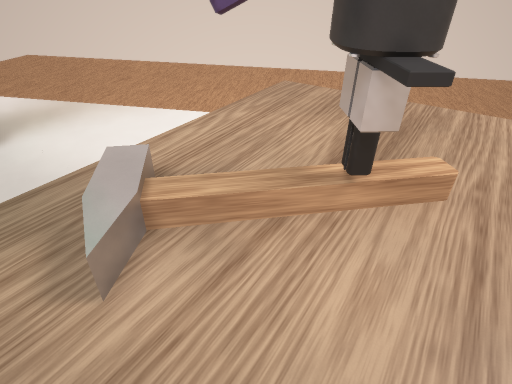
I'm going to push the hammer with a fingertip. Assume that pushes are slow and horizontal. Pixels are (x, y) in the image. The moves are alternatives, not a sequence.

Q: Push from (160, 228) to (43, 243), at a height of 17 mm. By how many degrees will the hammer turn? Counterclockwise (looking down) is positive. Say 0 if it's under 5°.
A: -35

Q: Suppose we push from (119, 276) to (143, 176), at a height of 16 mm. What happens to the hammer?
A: It slides along with almost no turn.

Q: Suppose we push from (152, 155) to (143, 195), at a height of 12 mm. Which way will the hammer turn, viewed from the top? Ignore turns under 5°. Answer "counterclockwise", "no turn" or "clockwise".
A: no turn

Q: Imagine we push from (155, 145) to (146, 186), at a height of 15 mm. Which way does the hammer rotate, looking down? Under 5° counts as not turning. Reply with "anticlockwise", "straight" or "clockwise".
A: straight
